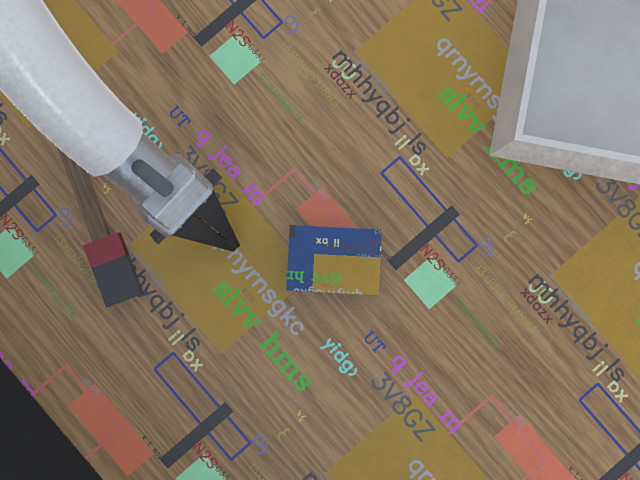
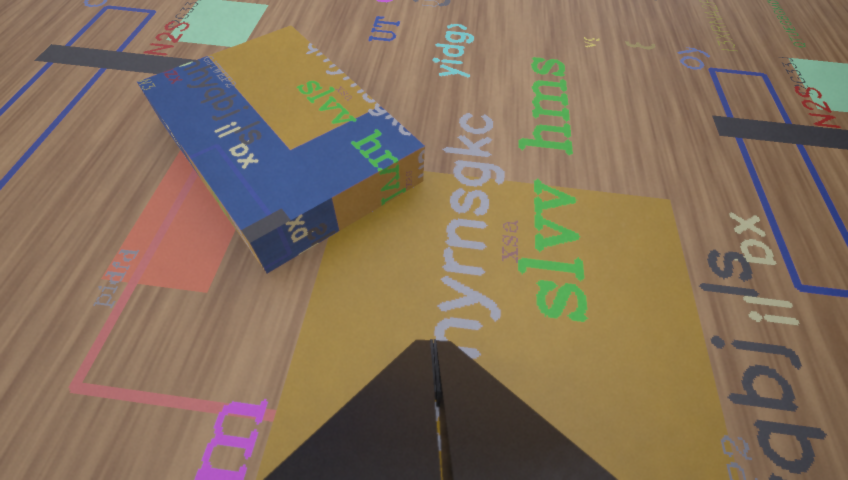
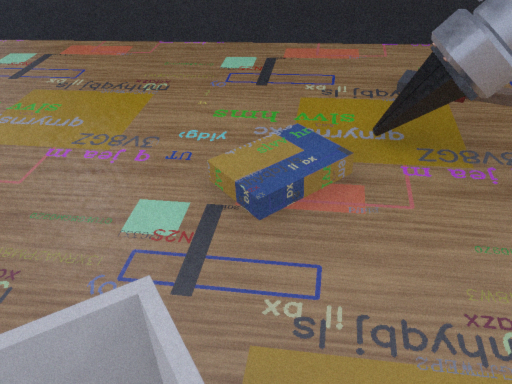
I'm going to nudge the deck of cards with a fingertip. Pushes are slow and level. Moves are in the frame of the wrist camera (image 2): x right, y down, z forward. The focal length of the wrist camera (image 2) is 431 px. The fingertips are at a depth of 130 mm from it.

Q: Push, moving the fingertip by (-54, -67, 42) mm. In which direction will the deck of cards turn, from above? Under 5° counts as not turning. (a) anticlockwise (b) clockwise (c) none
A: c
